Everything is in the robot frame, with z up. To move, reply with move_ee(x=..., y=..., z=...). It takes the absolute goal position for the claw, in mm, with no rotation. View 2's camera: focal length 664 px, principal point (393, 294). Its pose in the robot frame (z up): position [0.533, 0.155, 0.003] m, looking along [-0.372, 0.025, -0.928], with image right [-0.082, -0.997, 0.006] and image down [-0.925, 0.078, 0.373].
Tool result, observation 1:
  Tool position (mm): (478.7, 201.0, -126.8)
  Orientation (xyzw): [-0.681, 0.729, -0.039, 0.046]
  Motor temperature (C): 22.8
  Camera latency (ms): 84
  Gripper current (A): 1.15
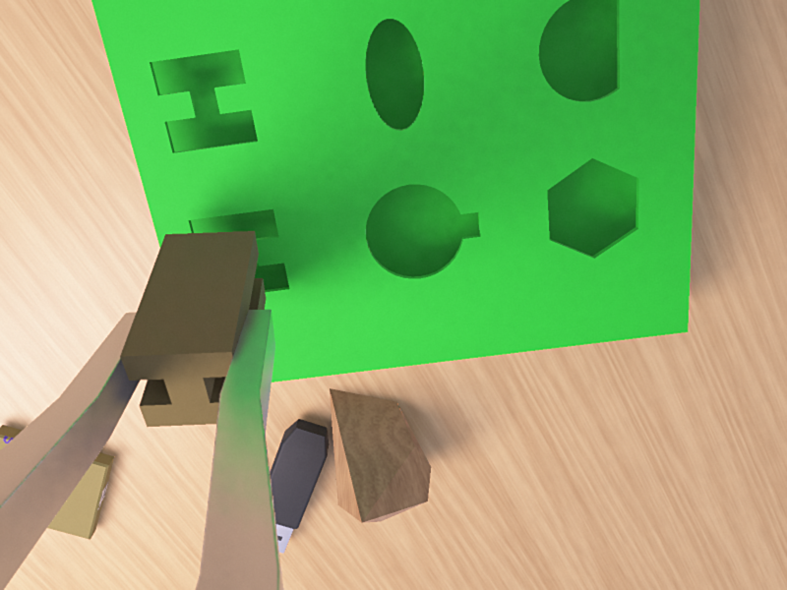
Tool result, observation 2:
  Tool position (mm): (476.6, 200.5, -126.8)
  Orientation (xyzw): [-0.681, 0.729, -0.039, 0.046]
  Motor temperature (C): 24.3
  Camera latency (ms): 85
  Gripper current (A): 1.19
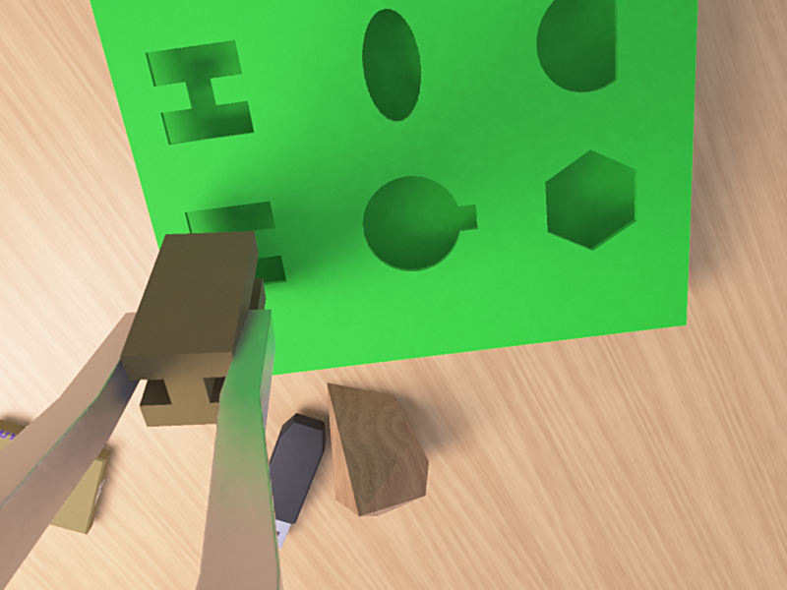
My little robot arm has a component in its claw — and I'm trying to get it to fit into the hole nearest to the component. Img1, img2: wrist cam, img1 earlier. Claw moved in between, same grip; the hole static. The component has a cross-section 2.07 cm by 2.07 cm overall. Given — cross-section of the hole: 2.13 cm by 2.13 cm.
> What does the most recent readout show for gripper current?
1.19 A
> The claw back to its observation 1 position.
move_ee(x=478.7, y=201.0, z=-126.8)
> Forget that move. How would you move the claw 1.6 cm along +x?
move_ee(x=492.6, y=200.5, z=-126.8)
